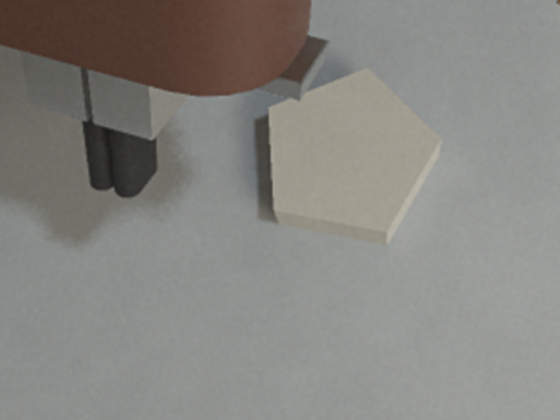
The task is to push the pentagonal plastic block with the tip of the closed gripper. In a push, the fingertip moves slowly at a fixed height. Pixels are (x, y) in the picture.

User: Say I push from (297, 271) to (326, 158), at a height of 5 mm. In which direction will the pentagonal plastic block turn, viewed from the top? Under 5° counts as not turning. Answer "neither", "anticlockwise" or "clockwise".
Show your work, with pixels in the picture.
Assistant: In the picture, it goes mostly up.
The center of mass is at (348, 157). Projected to the push's height, it's at (349, 161).
The push's line passes left of the center of mass.
Pushing up, left of the center of mass, turns it clockwise.
Answer: clockwise
